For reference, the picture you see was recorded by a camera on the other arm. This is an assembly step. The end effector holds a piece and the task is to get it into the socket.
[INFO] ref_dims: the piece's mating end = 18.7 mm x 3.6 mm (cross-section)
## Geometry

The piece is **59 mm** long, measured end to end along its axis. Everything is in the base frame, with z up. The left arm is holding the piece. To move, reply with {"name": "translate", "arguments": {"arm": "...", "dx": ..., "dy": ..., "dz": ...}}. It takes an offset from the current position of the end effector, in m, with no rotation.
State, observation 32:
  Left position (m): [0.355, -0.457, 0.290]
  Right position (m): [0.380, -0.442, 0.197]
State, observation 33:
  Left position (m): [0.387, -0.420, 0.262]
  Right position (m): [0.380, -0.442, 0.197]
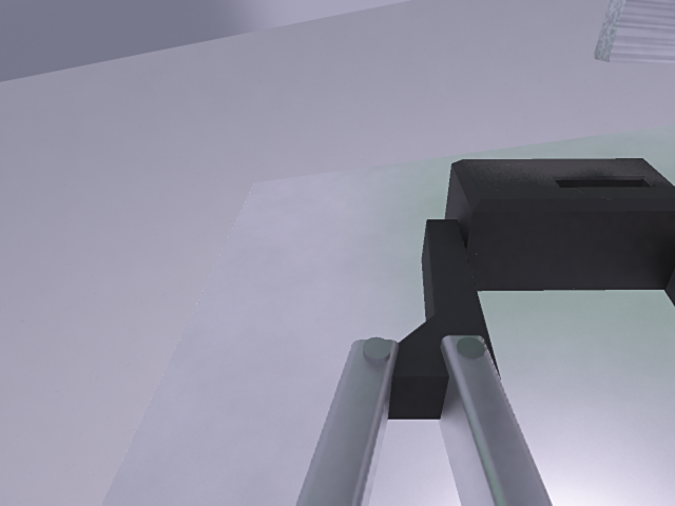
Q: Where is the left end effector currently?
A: [0.387, -0.420, 0.262]
